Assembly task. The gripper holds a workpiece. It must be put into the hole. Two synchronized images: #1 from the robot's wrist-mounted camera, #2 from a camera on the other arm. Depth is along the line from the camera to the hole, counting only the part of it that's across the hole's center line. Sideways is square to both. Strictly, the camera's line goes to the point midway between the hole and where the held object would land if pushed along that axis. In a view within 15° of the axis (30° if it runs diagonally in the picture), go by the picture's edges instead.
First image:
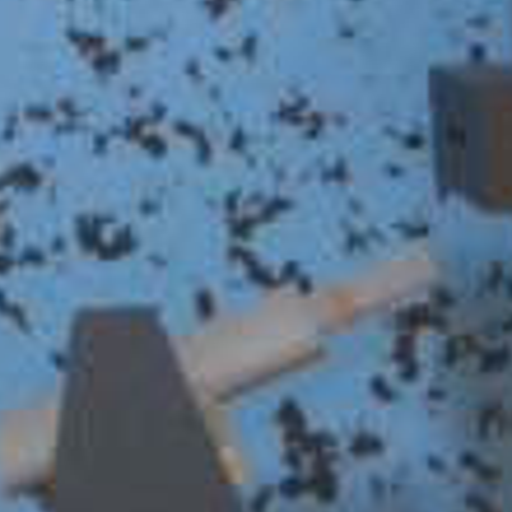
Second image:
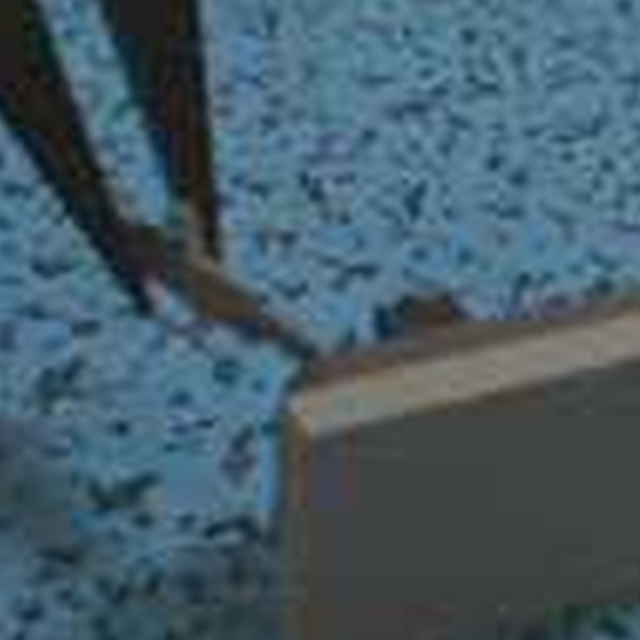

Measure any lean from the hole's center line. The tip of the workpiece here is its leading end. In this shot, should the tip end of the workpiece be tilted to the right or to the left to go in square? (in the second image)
It should be tilted to the left.

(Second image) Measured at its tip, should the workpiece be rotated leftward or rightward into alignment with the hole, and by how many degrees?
Leftward, 19°

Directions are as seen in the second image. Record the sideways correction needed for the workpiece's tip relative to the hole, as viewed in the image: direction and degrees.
Left, 19°

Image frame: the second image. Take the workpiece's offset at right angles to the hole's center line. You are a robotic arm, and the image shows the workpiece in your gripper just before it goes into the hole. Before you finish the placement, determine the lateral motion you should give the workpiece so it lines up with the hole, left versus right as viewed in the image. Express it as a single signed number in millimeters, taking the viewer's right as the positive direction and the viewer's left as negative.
+9.3 mm
